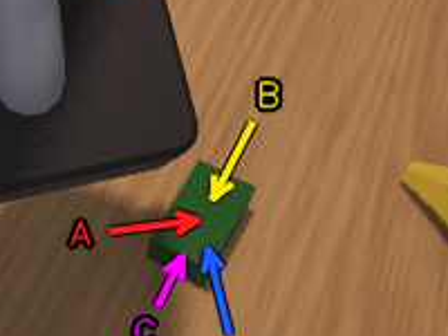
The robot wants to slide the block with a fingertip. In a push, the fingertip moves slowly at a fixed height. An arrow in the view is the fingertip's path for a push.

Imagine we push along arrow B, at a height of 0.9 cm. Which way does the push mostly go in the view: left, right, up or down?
down

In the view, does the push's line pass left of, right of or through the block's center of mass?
Through it

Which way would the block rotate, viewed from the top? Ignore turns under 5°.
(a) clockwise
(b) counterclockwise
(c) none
c
